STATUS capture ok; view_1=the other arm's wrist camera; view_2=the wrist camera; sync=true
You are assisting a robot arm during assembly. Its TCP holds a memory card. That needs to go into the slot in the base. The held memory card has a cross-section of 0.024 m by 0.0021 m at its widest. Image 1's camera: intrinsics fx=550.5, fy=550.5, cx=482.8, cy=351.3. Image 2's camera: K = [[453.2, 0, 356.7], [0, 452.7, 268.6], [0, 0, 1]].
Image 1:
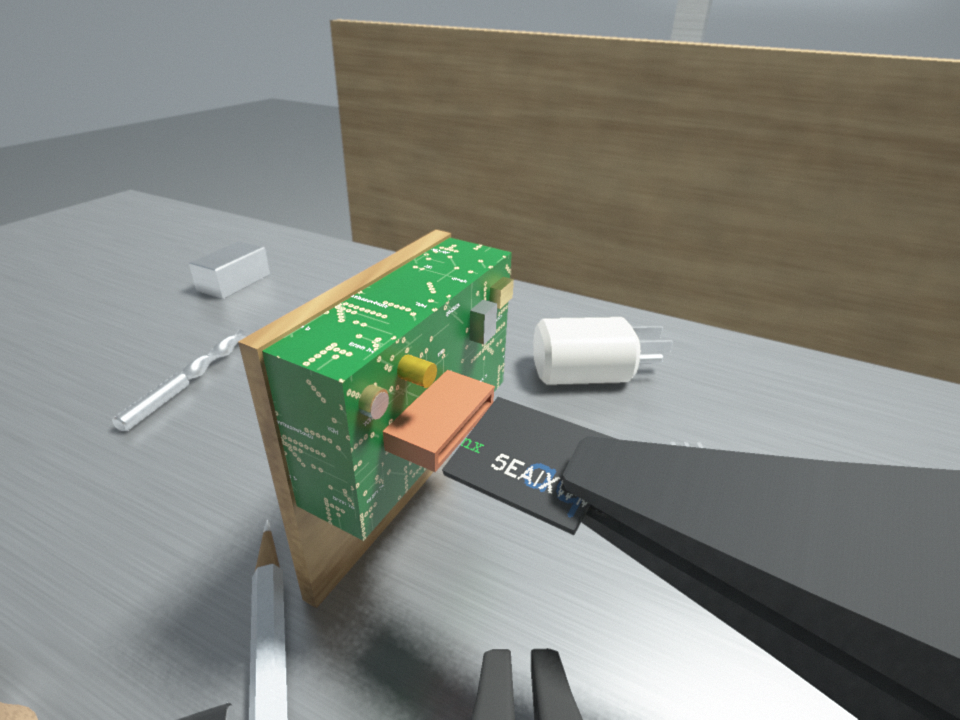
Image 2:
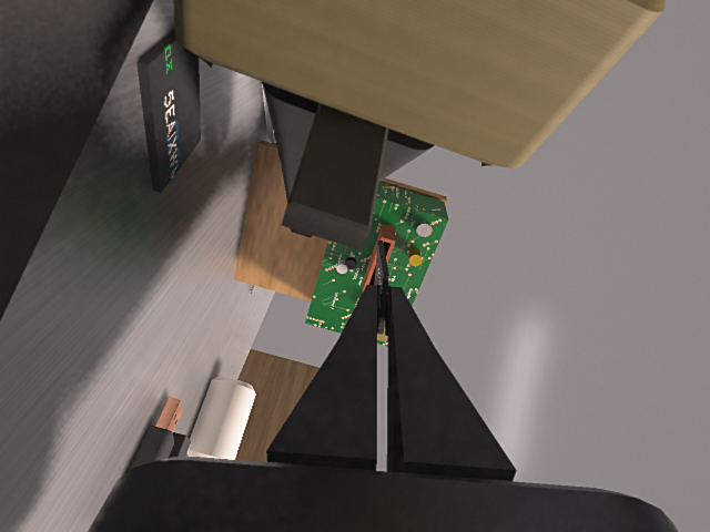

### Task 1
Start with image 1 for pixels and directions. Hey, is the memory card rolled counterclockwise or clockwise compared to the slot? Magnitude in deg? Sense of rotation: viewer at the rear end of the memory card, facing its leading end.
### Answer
13 deg counterclockwise

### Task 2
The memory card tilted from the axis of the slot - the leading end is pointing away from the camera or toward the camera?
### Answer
away

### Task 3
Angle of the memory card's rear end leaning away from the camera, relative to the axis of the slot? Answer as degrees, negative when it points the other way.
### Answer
-7

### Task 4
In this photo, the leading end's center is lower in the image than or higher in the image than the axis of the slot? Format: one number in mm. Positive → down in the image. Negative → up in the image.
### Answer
1
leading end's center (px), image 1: (471, 433)
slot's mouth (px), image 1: (466, 426)
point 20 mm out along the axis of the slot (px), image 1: (544, 456)
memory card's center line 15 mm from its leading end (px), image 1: (527, 456)
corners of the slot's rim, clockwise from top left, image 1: (491, 393), (490, 403), (438, 463), (438, 453)
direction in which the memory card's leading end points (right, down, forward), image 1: [-0.83, -0.26, 0.49]
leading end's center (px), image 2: (378, 267)
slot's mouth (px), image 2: (378, 267)
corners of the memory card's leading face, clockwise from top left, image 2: (377, 240), (382, 240), (378, 292), (373, 292)
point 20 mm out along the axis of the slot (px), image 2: (376, 292)
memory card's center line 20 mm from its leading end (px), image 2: (381, 289)
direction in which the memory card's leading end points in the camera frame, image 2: [-0.02, -0.43, 0.90]
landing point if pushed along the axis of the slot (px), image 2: (378, 264)
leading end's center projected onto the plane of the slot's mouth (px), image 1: (464, 430)

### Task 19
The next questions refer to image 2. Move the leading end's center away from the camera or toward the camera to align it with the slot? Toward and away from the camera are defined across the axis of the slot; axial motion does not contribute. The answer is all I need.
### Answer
away

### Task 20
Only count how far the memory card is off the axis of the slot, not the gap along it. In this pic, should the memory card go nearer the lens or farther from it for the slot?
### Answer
Farther
